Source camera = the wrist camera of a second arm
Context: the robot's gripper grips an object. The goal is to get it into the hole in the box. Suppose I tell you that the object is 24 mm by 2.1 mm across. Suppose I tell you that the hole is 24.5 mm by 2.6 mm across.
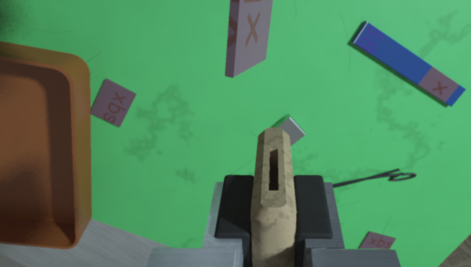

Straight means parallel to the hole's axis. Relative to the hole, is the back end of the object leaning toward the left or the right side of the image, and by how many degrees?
Toward the right side, 7 degrees
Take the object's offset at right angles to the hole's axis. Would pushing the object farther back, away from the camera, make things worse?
Yes
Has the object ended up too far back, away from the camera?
Yes
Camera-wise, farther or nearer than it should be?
Farther
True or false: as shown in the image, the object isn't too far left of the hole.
False
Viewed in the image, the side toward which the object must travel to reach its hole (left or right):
Right
